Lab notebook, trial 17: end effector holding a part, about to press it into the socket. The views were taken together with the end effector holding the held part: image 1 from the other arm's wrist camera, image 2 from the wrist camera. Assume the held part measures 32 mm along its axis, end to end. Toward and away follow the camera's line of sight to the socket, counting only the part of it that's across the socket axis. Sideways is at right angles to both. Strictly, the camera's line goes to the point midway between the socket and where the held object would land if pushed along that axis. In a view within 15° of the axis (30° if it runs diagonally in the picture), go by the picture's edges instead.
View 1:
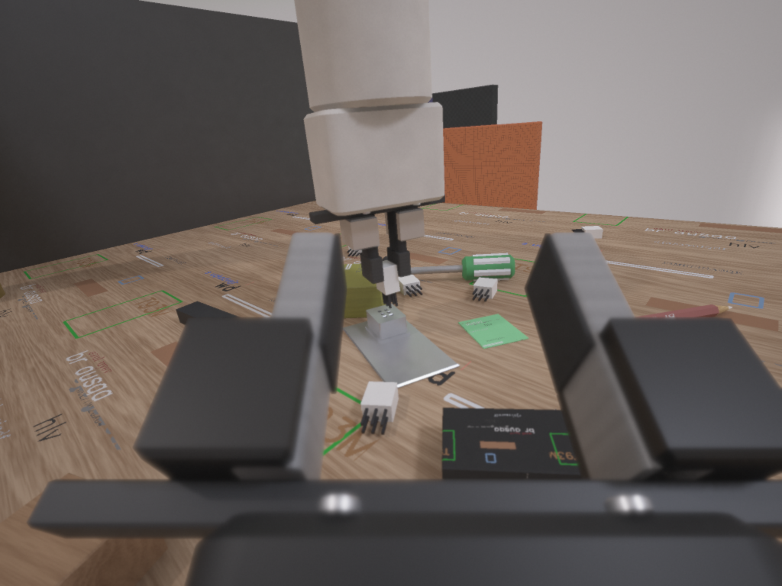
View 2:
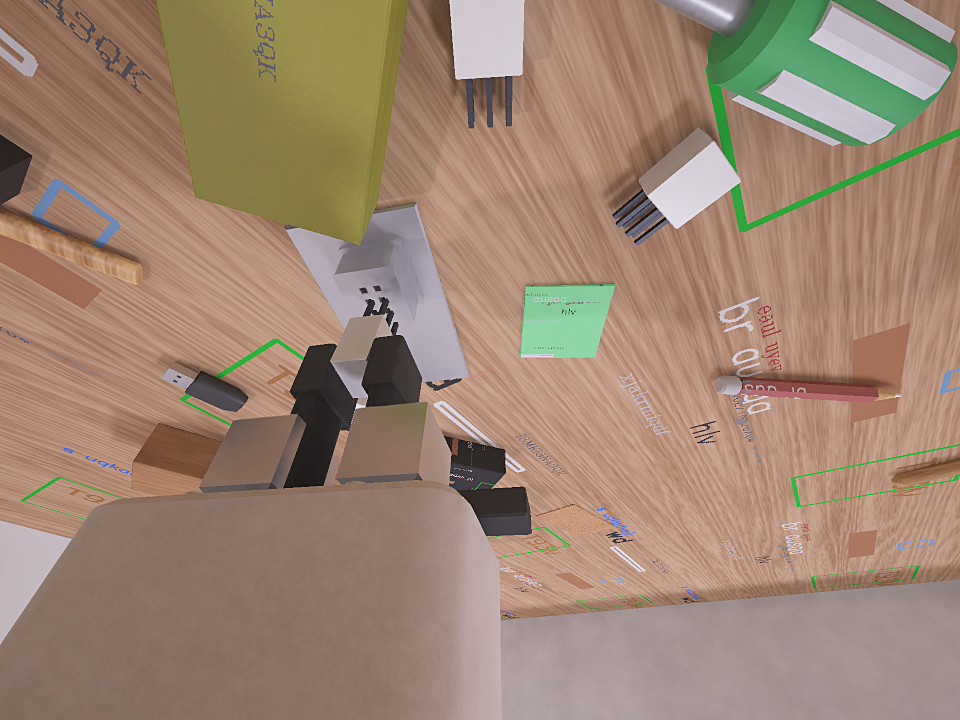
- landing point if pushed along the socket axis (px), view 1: (391, 312)
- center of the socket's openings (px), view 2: (375, 301)
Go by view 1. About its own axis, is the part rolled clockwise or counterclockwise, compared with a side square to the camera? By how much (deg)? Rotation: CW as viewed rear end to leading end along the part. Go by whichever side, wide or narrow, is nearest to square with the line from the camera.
Can't tell exactly from this view: somewhere between 7 deg counterclockwise and 36 deg counterclockwise. A closer look or another angle would help.
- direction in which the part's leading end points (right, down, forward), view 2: [0.08, -0.71, 0.70]
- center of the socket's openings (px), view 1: (385, 313)
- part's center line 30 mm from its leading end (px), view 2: (360, 376)
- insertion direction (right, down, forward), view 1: [0.08, 0.92, 0.39]
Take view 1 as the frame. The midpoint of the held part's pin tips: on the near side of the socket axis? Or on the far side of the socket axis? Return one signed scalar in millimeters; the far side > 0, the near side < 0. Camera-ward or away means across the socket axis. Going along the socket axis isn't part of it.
+0.6
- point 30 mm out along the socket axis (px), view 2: (356, 363)
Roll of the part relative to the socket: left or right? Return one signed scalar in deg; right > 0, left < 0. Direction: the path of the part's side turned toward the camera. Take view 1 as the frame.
0
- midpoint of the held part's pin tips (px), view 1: (390, 304)
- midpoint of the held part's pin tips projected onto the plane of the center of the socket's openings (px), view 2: (387, 302)
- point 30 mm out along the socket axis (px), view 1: (382, 275)
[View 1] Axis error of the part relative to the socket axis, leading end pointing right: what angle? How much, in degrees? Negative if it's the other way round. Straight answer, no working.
+3
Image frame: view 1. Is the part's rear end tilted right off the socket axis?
no
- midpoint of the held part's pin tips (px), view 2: (384, 313)
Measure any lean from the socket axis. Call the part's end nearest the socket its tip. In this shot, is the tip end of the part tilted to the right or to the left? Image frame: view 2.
It's tilted to the right.
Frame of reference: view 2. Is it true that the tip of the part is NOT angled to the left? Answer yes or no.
yes
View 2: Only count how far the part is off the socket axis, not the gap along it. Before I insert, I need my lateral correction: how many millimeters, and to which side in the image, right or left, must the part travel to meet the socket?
4.0 mm, left
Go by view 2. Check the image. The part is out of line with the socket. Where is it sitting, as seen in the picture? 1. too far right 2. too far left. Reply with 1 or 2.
1
